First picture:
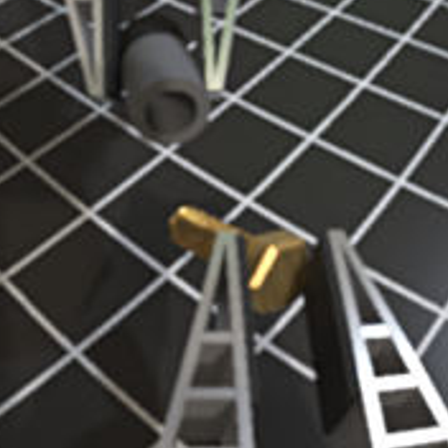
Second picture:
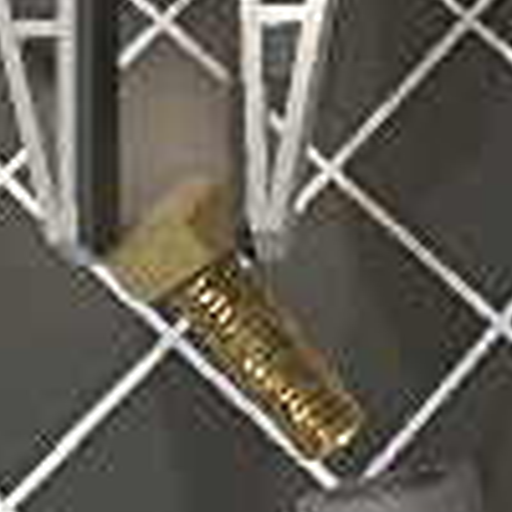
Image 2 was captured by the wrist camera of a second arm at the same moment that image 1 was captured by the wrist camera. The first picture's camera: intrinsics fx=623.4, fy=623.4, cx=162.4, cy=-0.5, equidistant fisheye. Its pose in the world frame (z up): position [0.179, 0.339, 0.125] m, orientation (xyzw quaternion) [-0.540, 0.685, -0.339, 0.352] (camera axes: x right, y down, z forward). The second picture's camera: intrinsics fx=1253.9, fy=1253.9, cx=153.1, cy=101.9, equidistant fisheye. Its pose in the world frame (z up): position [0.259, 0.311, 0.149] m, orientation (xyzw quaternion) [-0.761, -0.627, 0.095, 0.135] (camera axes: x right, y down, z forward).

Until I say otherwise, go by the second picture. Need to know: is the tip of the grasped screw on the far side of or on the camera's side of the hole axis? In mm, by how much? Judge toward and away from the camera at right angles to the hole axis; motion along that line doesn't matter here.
Far side, 25.4 mm
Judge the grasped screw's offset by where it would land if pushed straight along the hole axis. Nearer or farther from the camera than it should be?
farther
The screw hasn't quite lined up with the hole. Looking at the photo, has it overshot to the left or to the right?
It has overshot to the left.
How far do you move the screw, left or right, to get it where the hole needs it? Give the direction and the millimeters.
3.8 mm right
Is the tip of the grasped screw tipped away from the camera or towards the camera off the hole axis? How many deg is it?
Away, 20.3°
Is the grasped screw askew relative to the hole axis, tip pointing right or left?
Right
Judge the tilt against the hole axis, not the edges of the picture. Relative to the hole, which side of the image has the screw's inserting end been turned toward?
Right
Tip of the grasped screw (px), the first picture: (184, 225)
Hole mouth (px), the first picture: (171, 112)
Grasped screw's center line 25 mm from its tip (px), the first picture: (272, 270)
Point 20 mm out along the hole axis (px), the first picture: (193, 185)
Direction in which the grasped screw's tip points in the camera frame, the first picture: [-0.56, -0.04, 0.83]
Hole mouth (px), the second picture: (385, 484)
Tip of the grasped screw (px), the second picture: (331, 435)
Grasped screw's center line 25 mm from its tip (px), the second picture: (176, 241)
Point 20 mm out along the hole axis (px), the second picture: (335, 235)
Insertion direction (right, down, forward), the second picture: [0.19, 0.96, -0.19]
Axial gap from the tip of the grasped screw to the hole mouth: 2.2 mm
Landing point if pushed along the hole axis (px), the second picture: (336, 457)
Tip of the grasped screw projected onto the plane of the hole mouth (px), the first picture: (182, 217)
